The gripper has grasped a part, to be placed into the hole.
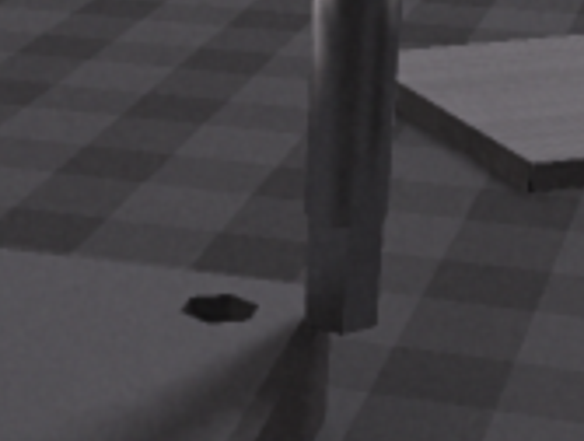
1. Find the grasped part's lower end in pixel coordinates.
[339, 319]
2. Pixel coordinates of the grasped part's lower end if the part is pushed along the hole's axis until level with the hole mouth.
[339, 323]
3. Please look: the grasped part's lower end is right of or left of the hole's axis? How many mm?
right, 10.2 mm
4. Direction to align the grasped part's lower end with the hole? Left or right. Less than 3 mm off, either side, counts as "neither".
left
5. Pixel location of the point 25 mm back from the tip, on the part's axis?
[356, 33]
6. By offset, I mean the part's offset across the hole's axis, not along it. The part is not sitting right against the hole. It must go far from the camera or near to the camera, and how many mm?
Far from the camera, by 2.2 mm.
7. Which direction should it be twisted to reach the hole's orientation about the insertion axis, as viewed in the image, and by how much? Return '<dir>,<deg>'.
clockwise,15
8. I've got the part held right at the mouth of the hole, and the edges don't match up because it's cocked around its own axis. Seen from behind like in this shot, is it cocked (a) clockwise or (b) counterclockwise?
b
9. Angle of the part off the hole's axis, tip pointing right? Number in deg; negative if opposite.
0
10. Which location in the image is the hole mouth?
[219, 308]
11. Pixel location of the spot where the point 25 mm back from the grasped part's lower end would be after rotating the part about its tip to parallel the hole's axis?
[357, 26]
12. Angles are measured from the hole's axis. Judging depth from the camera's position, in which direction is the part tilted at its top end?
Toward the camera's position
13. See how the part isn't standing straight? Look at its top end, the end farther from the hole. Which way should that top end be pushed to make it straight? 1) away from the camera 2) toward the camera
1
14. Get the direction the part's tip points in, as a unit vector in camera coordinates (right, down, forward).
[0.03, 0.87, 0.50]
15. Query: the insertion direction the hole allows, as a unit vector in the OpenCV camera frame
[0.01, 0.90, 0.43]
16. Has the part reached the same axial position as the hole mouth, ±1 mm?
yes
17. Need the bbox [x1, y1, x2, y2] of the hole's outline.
[180, 294, 258, 323]
